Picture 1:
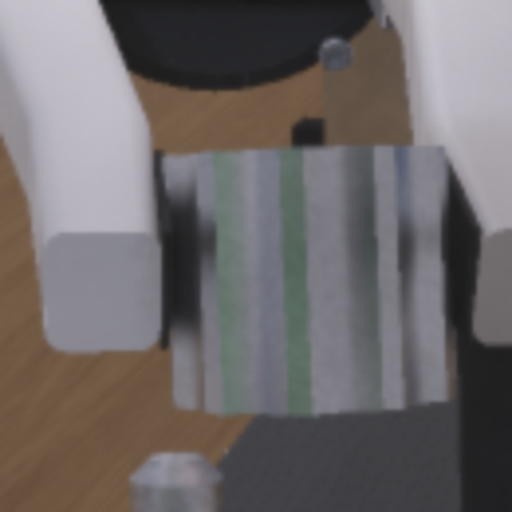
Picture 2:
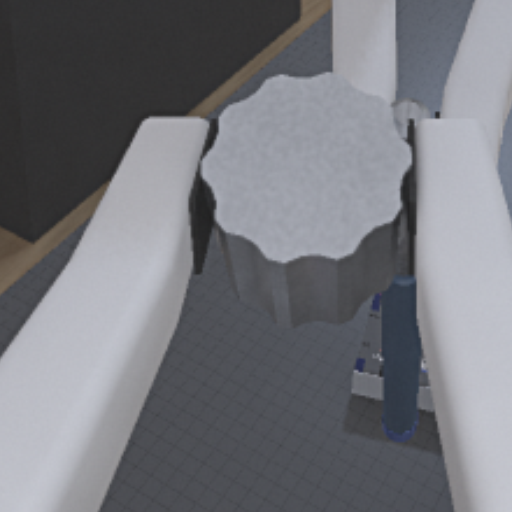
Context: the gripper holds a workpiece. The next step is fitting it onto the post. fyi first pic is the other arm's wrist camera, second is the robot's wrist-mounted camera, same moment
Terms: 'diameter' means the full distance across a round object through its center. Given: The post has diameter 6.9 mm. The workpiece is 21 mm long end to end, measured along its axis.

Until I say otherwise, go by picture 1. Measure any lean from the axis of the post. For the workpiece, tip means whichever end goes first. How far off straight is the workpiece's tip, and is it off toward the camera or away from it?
2°, toward the camera
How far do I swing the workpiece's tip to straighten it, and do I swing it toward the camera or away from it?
2°, away from the camera
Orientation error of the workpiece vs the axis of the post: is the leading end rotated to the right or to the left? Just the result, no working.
Right
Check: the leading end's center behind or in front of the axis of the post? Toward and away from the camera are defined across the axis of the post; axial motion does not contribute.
Behind
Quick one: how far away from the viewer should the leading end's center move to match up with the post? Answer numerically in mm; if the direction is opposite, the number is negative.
-20.8
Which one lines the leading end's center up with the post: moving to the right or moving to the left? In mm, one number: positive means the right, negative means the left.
-10.9
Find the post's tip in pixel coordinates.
(176, 457)
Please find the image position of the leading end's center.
(315, 398)
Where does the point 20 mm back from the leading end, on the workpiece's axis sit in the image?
(306, 165)
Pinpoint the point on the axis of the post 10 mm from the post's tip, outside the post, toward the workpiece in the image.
(176, 321)
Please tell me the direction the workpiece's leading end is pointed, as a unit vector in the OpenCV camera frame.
[0.04, 1.00, 0.01]
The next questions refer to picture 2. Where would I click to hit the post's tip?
(407, 112)
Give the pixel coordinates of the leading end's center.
(312, 234)
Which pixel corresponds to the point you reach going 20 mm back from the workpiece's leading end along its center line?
(307, 165)
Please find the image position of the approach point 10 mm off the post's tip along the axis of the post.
(408, 73)
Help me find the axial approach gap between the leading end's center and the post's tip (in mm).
1.2 mm
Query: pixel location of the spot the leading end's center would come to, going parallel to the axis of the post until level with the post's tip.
(312, 238)
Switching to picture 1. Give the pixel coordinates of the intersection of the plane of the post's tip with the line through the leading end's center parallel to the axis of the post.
(315, 412)
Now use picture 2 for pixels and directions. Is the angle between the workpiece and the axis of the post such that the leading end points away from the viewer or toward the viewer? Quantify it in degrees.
Away, 3°
